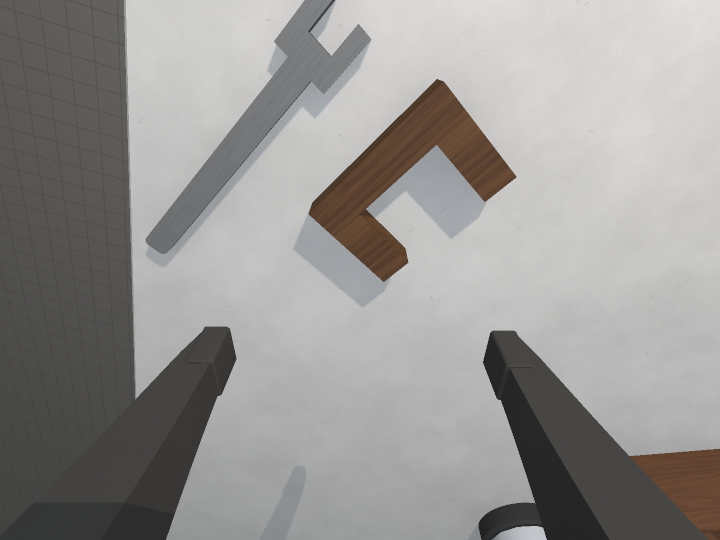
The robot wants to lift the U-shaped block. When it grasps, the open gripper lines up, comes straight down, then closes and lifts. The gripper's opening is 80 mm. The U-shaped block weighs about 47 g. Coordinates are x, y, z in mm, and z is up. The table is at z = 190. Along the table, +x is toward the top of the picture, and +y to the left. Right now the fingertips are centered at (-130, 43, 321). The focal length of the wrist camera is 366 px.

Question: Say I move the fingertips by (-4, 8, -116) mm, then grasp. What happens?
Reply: It's held firmly, and lifts cleanly.
